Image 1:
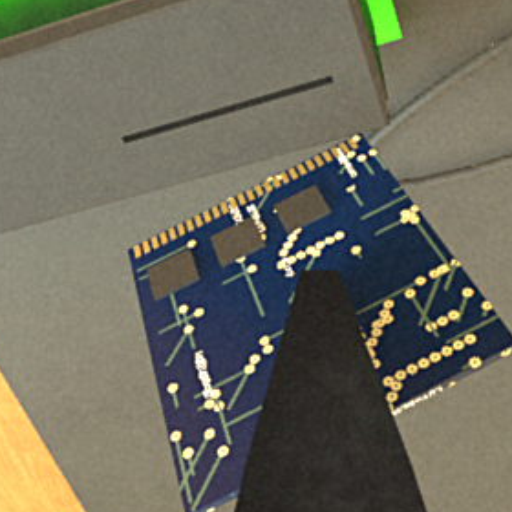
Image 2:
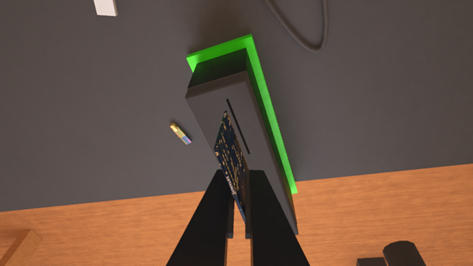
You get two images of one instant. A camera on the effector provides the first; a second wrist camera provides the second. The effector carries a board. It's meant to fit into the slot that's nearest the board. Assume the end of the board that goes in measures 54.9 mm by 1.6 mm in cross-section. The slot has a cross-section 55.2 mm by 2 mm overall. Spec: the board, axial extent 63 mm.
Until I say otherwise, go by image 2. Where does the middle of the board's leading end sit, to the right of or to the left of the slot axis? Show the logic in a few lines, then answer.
Leading end at [240, 148], slot at [239, 128]
Gap along the axis ≈ 32.6 mm
Pushed straight in, it lands at [240, 121]
Its miss has a component of 1.6 px to the right
Scale that way ≈ 1.3 px/mm
Offset = 1.6 / 1.3 = 1.2 mm
=> Right
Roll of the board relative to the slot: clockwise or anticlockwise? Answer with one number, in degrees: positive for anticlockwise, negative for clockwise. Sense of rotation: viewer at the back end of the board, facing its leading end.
2
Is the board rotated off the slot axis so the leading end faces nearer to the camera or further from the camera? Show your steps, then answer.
If it were straight, the board would be seen about 41° from end-on
It's seen about 22° from end-on
Its back end leans 41 - 22 = 19° nearer to the camera, so its leading end points further from the camera
=> Further
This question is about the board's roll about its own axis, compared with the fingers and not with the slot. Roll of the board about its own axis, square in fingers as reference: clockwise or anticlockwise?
Anticlockwise
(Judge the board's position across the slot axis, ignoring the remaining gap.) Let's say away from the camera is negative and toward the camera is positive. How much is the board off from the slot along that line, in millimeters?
+7.2 mm
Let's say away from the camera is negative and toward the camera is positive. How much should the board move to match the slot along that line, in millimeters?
-7.2 mm
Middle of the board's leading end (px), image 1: [246, 192]
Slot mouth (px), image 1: [225, 110]
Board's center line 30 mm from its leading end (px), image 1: [288, 285]
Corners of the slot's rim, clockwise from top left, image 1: [122, 136], [330, 75], [332, 82], [126, 143]
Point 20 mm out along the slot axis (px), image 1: [217, 155]
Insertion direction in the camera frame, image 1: [-0.01, -0.58, 0.82]
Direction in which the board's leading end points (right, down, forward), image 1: [-0.32, -0.55, 0.77]
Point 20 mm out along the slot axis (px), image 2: [238, 145]
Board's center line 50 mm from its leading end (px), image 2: [239, 188]
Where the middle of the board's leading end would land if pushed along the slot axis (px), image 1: [254, 115]
